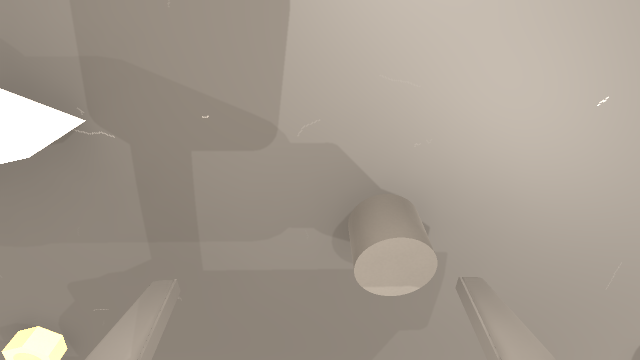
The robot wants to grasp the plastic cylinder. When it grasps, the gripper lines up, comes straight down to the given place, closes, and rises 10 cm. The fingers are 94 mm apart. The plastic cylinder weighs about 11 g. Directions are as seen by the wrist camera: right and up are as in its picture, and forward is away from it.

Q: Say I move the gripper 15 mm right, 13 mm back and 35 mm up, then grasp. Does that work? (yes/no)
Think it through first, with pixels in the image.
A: Open fingertips: (210, 182) and (525, 179)
Their height above the table: 12 mm
Way in: clear.
Between the pads: nothing. They close 10 mm to the side of it.
Answer: no
